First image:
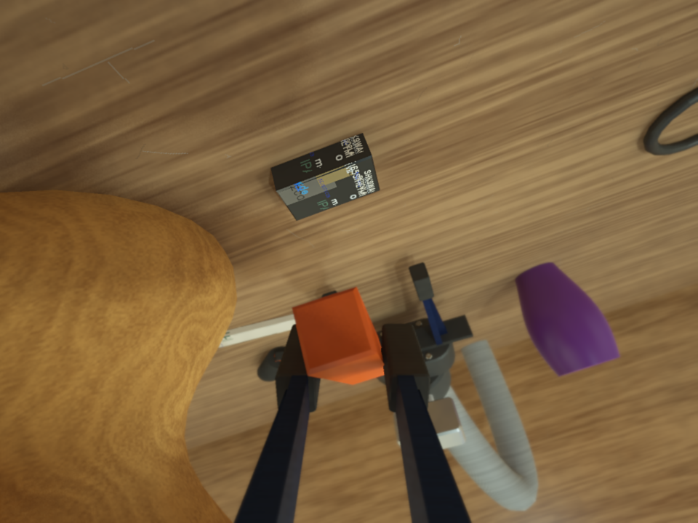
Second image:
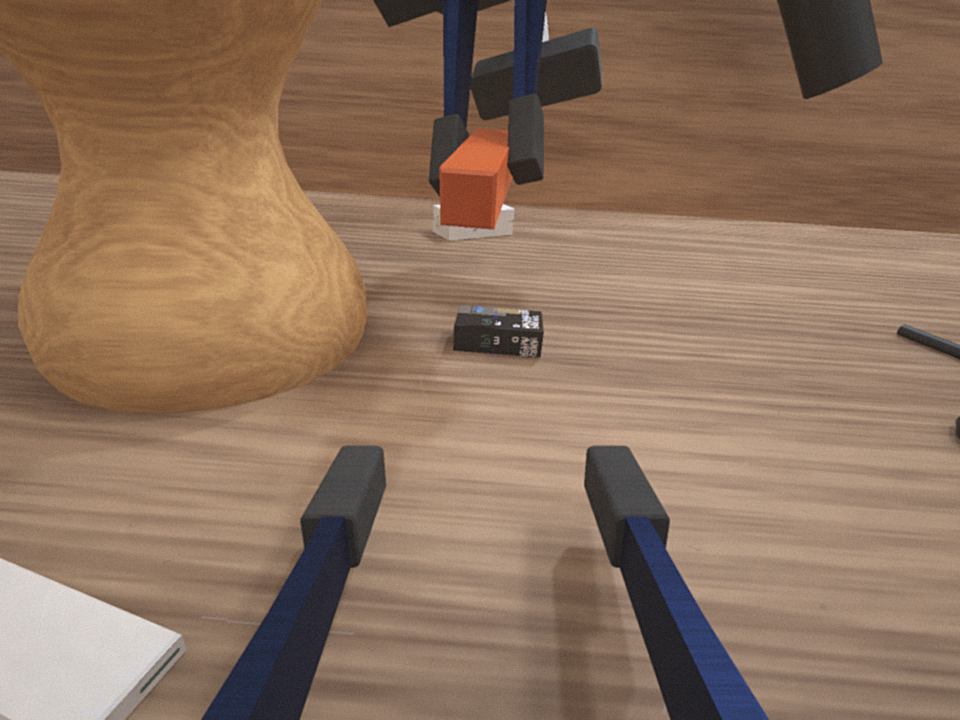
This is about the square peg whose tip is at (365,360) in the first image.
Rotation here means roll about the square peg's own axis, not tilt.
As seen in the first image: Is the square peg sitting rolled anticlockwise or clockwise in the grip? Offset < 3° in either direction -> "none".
anticlockwise
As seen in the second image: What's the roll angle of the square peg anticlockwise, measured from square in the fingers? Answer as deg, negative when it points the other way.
-16
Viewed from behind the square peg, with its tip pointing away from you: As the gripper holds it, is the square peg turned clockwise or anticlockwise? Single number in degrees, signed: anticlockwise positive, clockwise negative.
16
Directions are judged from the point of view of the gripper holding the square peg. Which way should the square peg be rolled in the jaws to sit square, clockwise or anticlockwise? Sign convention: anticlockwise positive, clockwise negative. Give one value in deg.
-16
